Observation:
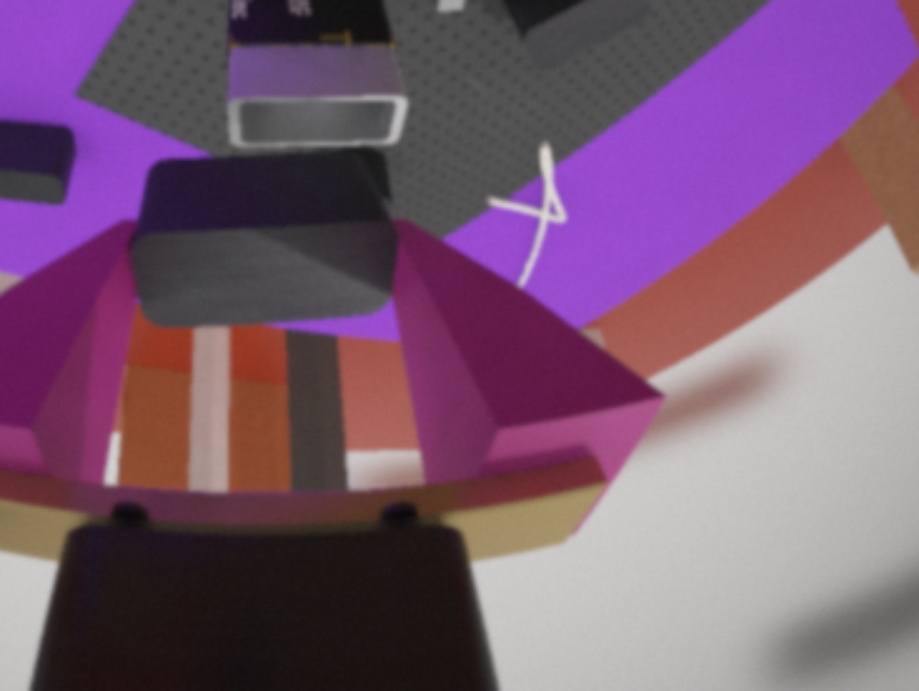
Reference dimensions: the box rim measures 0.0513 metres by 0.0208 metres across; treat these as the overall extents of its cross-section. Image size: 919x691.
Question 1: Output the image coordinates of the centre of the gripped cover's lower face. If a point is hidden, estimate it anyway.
(257, 199)

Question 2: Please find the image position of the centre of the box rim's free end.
(317, 122)

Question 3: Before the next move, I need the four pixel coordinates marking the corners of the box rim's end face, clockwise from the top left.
(227, 98), (409, 96), (397, 143), (230, 146)

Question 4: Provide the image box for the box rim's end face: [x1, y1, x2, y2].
[227, 96, 409, 146]

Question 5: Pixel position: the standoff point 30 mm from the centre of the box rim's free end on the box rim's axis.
(325, 208)

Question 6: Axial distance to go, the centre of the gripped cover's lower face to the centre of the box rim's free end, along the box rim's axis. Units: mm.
25.1 mm

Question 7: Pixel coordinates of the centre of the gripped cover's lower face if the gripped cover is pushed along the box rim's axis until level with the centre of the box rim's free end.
(256, 128)

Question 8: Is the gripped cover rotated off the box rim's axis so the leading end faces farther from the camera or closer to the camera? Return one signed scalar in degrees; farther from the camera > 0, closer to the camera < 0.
24

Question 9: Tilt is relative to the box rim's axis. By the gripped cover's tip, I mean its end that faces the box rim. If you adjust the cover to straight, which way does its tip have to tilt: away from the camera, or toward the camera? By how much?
Toward the camera, 24 degrees

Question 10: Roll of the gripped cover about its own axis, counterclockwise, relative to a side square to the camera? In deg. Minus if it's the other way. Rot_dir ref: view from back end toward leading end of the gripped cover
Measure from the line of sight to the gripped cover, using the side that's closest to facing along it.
-5

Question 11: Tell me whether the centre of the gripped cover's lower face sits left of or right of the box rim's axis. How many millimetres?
17.9 mm left

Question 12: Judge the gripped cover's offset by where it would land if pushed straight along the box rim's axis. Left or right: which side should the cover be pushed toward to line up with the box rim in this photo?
right

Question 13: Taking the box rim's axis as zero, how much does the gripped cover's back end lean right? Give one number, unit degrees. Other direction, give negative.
5

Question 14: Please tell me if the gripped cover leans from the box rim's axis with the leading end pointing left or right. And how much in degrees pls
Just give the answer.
5 degrees left
